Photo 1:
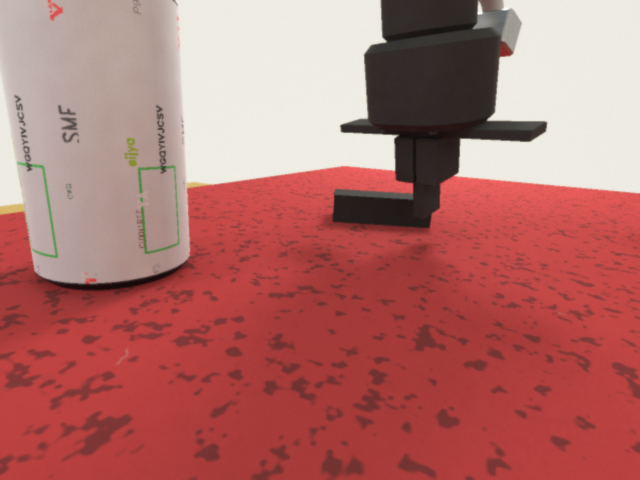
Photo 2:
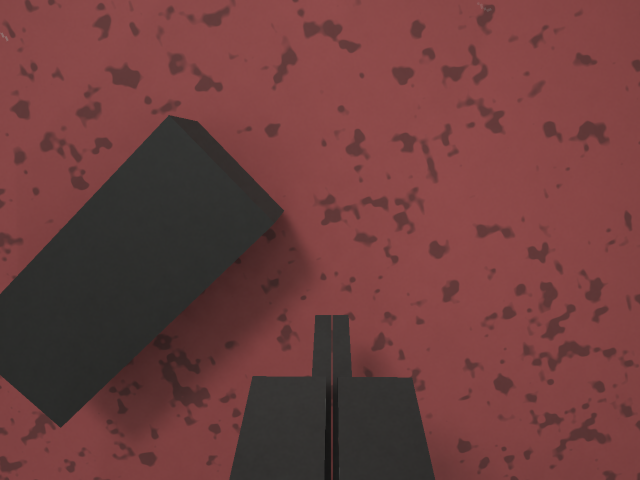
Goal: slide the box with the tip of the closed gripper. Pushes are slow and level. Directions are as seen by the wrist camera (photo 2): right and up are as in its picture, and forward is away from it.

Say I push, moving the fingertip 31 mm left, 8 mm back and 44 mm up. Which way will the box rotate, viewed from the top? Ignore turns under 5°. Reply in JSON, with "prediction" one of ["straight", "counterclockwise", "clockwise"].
{"prediction": "counterclockwise"}

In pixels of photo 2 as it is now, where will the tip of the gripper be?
[202, 170]

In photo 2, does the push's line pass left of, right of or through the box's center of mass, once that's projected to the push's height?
Right of it
